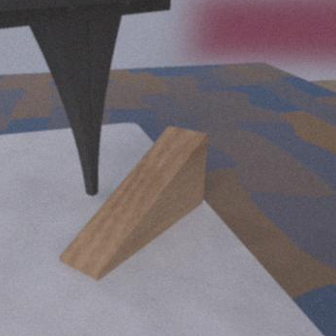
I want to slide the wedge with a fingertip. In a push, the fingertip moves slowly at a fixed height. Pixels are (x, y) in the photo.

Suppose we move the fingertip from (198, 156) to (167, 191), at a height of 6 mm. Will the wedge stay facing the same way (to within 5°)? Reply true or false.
true
